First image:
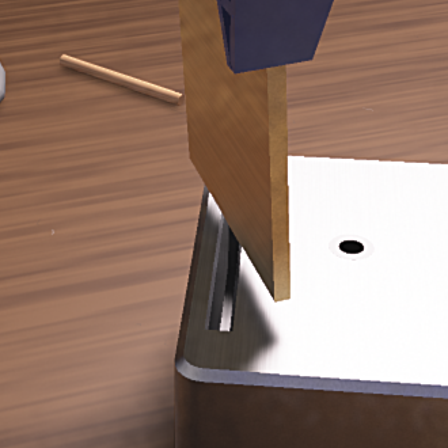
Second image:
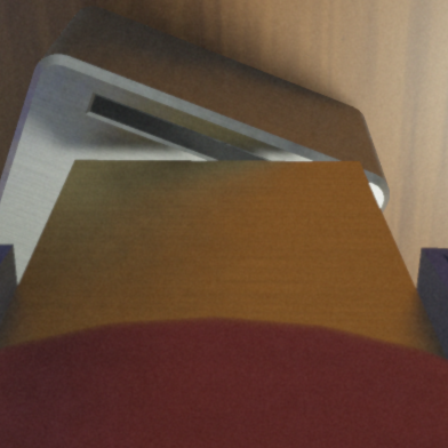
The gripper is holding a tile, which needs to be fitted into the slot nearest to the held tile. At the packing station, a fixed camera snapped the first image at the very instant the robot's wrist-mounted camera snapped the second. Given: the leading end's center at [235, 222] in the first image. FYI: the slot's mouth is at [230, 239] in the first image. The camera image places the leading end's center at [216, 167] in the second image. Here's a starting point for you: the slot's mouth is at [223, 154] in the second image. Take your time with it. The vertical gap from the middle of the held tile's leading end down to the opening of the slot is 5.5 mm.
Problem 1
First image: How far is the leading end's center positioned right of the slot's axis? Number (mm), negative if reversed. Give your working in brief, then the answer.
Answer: Leading end at [235, 222], slot at [230, 239]
Gap along the axis ≈ 5.5 mm
Pushed straight in, it lands at [235, 242]
Its miss has a component of 5.1 px right
Scale that way ≈ 4.38 px/mm
Offset = 5.1 / 4.38 = 1.2 mm
So: 1.2
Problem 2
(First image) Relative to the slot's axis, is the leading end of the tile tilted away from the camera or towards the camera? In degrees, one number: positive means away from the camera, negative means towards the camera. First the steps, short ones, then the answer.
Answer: If it were straight, the tile would be seen about 56° from end-on
It's seen about 57° from end-on
Its back end leans 57 - 56 = 1° away from the camera, so its leading end points towards the camera
So: -1
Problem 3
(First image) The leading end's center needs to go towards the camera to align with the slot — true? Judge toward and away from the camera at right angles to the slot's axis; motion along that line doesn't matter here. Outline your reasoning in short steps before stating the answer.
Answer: The first image: leading end at [235, 222], slot at [230, 239]
The second image: leading end at [216, 167], slot at [223, 154]
Let g be the gap along the axis, d the offset away from the first image's camera, and s the offset to the right in the first image
s ≈ 1.2 mm
In the first image it looks 3.9 mm out along the axis: 0.83 g + 0.56 d = 3.9
In the second image it looks -1.4 mm across the axis (right is positive): 0.97 d - 0.26 s = -1.4
Solving: g = 5.5 mm, d = -1.1 mm
So: no
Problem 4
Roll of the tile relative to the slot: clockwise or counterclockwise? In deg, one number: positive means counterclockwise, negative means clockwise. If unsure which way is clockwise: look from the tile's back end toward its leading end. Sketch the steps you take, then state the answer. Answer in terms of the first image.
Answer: Across its leading end, its midline runs from [227, 224] to [243, 221]
Matched to the slot, that would run from [227, 222] to [243, 222]
So it's rolled about 21° counterclockwise
So: 21
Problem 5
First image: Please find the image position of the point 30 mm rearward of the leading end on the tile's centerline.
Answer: [229, 104]
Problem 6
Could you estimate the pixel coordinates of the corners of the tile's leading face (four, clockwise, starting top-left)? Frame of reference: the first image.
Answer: [189, 158], [203, 156], [291, 299], [274, 303]
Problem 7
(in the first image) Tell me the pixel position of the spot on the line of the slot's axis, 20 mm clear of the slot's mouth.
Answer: [232, 164]
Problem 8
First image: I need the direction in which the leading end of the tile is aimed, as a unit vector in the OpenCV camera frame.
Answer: [0.06, 0.86, 0.51]
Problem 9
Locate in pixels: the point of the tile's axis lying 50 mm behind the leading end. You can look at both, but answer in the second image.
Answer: [215, 281]
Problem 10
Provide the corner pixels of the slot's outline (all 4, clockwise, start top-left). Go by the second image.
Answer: [94, 96], [355, 195], [347, 210], [88, 112]
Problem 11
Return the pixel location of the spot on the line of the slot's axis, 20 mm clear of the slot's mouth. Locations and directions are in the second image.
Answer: [221, 194]
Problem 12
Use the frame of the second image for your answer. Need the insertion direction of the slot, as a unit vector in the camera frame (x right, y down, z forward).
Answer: [0.06, -0.43, 0.90]
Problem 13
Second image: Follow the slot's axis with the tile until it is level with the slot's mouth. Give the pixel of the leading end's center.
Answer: [217, 157]
